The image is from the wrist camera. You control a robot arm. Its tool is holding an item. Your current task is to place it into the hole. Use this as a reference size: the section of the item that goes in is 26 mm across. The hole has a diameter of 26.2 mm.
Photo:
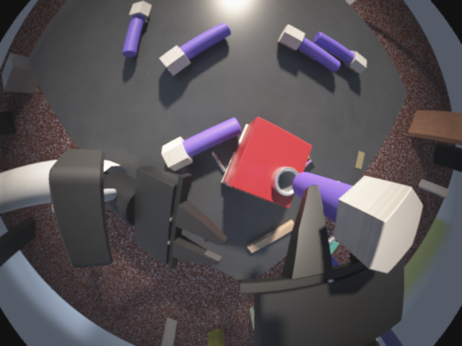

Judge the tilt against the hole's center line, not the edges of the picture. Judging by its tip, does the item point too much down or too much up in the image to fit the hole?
up
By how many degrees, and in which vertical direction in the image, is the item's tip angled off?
5° up
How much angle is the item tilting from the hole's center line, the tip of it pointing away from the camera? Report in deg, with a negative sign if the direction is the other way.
7
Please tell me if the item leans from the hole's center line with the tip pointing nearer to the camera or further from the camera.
Further
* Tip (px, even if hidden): [303, 184]
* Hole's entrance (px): [288, 181]
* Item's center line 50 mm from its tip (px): [330, 198]
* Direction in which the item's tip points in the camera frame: [0.00, -0.14, 0.99]
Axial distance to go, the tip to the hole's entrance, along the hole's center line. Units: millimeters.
Can't tell exactly at this size: roughly 31 to 53 mm. A closer look would settle it.
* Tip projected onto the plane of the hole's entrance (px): [286, 180]
